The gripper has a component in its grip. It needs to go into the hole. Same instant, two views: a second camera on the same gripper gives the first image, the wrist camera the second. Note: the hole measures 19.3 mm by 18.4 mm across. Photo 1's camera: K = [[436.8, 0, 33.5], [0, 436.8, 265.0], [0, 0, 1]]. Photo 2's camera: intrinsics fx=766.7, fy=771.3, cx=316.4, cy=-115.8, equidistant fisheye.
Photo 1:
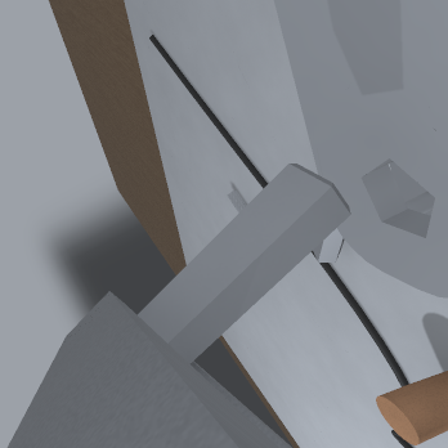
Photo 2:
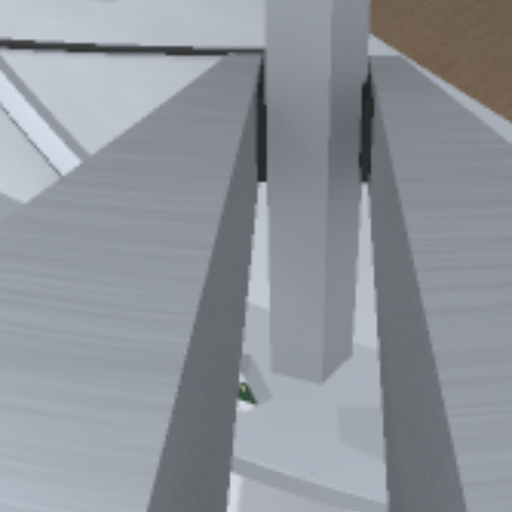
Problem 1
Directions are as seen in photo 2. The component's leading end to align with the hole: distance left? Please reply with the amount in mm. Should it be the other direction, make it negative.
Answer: +11.6
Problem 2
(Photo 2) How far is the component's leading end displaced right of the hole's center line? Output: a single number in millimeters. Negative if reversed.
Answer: +11.6
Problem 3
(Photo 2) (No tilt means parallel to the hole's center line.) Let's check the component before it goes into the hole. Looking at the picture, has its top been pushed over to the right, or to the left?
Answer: Left
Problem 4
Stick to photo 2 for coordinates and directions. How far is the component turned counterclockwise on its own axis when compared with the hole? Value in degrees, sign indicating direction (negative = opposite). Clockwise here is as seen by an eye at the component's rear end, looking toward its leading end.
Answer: +7.3
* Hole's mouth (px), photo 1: (396, 199)
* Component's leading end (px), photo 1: (318, 185)
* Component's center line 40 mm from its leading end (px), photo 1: (184, 315)
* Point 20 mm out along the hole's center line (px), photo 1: (310, 241)
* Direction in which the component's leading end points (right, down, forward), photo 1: [0.65, -0.73, -0.23]
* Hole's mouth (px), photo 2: (228, 380)
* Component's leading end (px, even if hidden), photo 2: (308, 358)
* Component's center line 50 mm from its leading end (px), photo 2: (311, 155)
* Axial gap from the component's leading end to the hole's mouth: 15.3 mm
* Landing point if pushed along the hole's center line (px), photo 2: (281, 399)
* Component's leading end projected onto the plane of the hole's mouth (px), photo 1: (387, 150)
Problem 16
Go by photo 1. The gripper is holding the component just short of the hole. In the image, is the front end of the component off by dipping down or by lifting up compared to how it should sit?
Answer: up
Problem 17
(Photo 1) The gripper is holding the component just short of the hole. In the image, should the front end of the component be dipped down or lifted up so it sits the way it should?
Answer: down
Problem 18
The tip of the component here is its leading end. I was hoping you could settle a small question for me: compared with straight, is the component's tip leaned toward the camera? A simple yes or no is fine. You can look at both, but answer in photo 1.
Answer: Yes
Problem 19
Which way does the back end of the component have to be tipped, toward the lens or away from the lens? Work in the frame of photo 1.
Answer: Toward the lens
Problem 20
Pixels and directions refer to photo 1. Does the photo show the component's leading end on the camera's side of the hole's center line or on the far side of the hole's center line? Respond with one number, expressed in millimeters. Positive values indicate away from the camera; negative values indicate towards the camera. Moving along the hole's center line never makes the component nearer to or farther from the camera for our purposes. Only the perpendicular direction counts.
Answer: -6.4
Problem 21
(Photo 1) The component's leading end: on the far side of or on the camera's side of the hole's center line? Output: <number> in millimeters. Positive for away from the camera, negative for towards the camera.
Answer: -6.4
